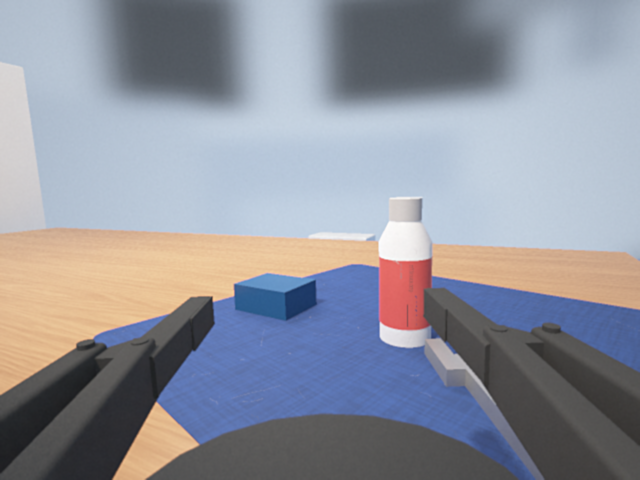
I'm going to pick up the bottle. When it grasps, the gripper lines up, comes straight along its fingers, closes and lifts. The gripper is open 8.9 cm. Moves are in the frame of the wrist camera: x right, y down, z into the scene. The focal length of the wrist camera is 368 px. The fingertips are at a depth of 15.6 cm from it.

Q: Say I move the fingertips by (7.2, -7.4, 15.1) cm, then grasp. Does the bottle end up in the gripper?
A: No
